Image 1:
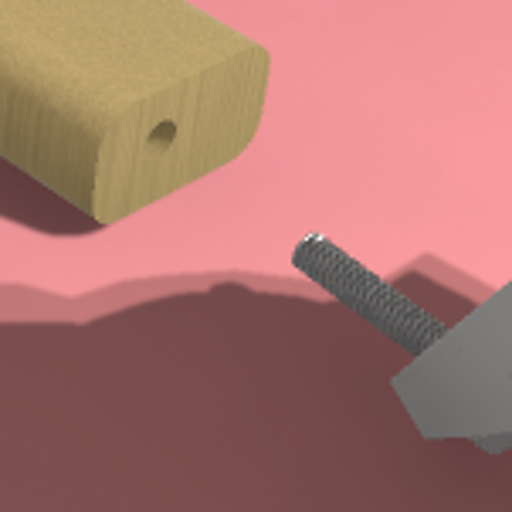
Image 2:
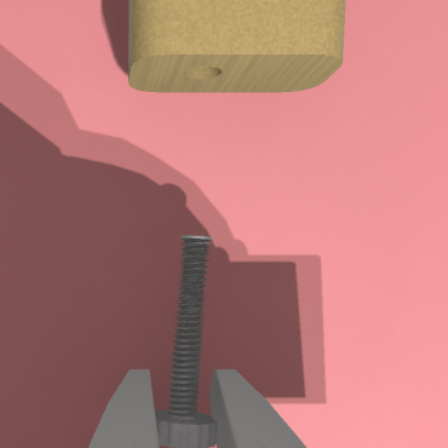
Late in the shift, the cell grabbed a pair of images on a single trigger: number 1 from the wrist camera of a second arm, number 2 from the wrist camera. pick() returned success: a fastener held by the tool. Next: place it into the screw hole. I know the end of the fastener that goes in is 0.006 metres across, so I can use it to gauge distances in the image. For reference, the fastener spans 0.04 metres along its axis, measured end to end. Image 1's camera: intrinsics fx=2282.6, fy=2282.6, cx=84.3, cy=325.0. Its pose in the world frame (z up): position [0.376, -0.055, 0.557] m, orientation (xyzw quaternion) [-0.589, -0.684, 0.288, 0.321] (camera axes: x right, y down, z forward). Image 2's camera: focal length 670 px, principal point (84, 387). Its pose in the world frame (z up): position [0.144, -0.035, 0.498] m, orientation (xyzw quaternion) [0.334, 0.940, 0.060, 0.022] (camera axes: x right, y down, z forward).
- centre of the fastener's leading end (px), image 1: (305, 248)
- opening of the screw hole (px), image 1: (159, 140)
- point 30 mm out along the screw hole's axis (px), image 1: (316, 240)
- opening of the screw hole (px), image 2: (202, 72)
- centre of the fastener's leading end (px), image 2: (196, 236)
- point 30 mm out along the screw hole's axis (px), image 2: (199, 242)
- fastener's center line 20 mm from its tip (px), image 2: (188, 341)
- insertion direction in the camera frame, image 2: [0.00, -0.99, -0.13]
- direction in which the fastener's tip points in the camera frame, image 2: [0.06, -0.99, -0.16]
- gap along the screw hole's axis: 28.7 mm
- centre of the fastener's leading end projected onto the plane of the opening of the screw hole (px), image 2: (199, 76)
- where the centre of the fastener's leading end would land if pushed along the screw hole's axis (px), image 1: (157, 153)
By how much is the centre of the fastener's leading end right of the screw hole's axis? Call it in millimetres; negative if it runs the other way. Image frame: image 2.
-0.6
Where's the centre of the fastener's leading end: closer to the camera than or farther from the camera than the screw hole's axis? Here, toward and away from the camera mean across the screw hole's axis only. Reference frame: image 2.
farther
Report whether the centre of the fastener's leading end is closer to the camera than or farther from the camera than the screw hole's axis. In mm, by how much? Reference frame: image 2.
2.1 mm farther
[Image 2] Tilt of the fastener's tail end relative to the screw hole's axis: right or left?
left
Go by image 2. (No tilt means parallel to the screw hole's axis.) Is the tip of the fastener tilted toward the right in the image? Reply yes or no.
yes
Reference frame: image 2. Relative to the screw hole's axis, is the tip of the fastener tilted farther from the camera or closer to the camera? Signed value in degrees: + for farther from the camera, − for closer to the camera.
-1
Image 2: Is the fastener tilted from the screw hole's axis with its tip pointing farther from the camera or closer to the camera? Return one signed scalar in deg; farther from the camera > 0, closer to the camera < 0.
-1
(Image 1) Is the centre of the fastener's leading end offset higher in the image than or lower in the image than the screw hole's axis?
lower
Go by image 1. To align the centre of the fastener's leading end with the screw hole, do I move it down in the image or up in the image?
up
